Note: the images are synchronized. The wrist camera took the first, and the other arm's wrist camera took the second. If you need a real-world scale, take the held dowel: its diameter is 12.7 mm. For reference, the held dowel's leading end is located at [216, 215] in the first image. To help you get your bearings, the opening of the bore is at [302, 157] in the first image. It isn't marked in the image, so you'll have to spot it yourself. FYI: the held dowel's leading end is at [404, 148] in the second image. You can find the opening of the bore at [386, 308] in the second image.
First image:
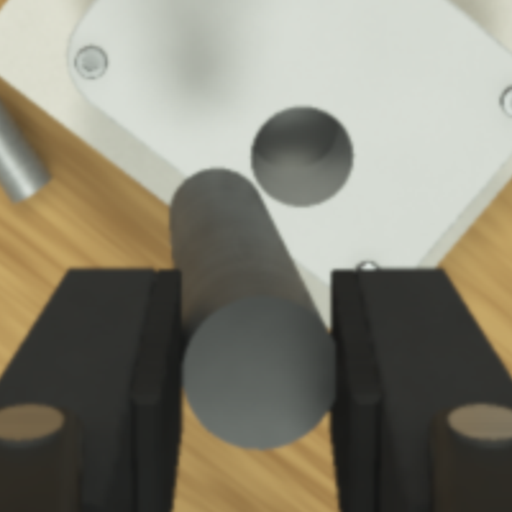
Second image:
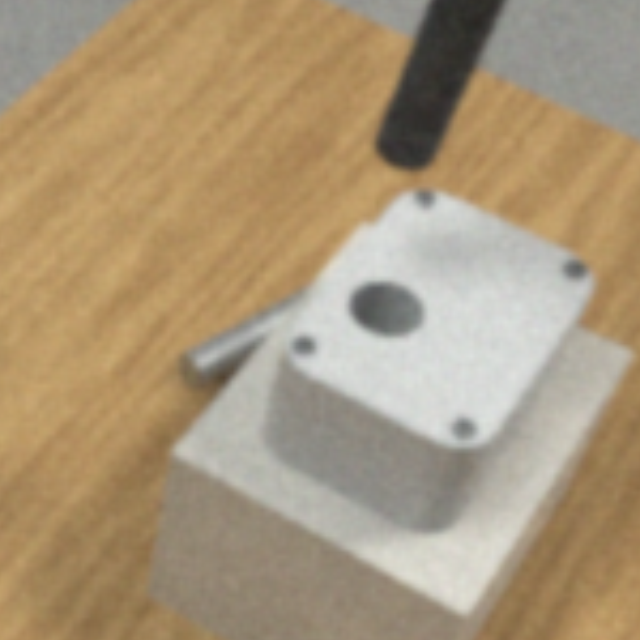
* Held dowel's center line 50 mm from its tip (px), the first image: [245, 315]
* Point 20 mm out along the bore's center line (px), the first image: [311, 188]
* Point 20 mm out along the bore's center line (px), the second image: [407, 239]
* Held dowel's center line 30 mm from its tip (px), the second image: [455, 30]
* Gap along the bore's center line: 32.1 mm
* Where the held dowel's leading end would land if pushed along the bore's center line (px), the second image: [371, 263]
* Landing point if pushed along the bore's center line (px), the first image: [217, 161]
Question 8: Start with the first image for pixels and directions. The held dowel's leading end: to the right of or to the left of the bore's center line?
Left
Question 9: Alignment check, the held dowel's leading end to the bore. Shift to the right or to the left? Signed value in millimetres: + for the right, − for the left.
+13.2
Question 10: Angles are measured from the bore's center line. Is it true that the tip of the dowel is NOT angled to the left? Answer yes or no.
no
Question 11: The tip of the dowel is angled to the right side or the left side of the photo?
It is angled to the left side.
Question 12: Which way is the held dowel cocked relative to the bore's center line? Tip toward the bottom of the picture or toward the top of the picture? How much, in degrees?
Down, 4°
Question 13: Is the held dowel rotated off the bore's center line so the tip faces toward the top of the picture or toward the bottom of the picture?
Down
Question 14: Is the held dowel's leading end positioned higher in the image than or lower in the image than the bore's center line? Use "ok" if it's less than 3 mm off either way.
ok
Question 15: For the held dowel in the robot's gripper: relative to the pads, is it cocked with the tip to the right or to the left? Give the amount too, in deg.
Left, 5°
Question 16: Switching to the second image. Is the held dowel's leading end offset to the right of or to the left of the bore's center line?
Left
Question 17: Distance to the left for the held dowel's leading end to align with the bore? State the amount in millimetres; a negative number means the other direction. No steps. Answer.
-5.7
